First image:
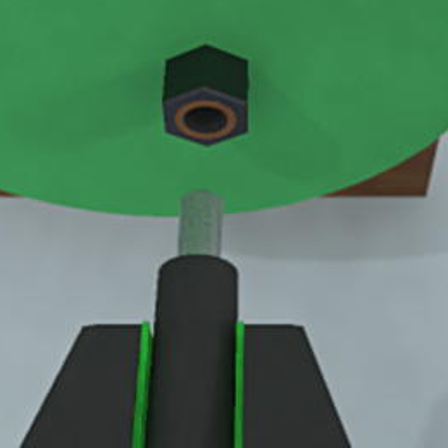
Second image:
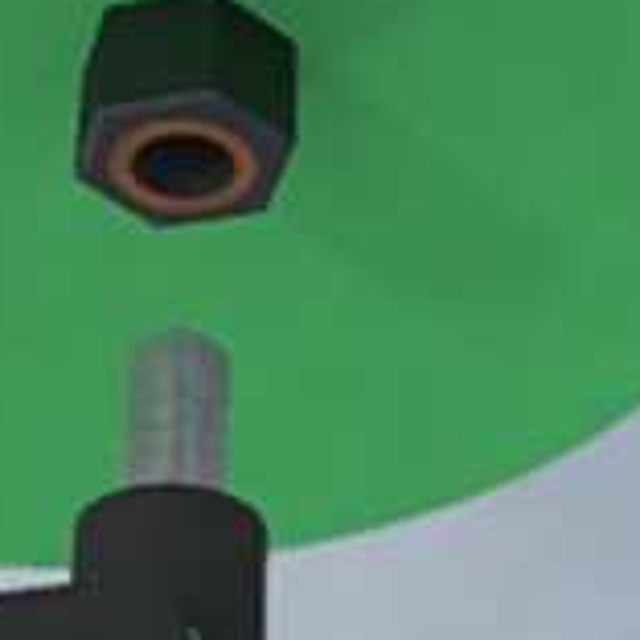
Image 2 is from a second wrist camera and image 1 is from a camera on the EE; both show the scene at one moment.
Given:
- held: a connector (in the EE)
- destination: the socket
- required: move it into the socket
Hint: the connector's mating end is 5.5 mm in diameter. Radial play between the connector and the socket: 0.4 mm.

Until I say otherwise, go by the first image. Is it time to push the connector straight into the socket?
Yes. It's lined up and straight, so guide it straight in.
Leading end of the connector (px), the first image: x=202, y=197
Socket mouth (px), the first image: x=205, y=119
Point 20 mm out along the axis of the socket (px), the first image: x=199, y=248
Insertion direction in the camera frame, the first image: [0.00, -0.73, 0.68]
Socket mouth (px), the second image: x=183, y=166
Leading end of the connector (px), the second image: x=179, y=349
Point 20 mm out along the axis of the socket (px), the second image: x=170, y=473
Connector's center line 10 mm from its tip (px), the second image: x=171, y=515
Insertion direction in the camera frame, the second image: [0.00, -0.73, 0.68]
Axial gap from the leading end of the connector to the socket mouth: 12.4 mm
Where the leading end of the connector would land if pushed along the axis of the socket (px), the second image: x=186, y=166
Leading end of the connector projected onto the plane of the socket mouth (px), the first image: x=205, y=120
